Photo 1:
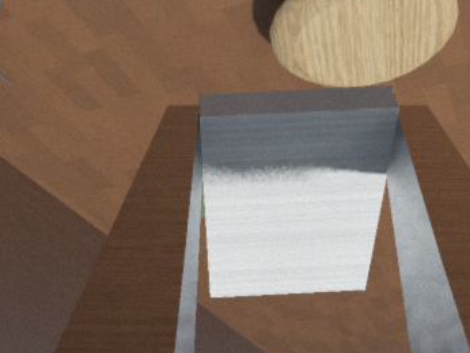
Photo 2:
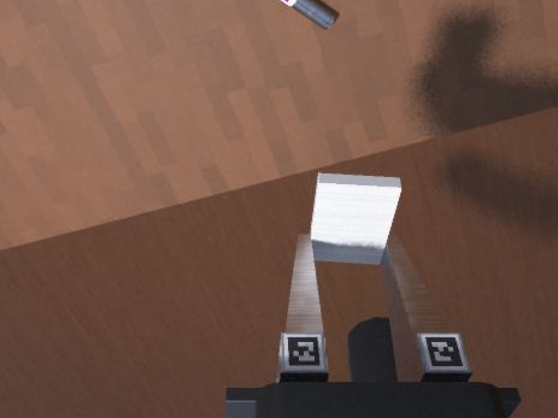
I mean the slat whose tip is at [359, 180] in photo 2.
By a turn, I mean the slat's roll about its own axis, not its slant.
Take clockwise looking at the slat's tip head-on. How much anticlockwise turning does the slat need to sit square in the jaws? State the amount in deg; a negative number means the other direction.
4

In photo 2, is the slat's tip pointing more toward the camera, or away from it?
toward

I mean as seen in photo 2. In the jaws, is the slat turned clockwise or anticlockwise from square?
clockwise

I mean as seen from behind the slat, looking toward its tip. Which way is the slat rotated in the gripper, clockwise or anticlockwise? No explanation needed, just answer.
anticlockwise

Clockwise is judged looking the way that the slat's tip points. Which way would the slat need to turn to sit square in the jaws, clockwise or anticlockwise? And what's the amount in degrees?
4° clockwise
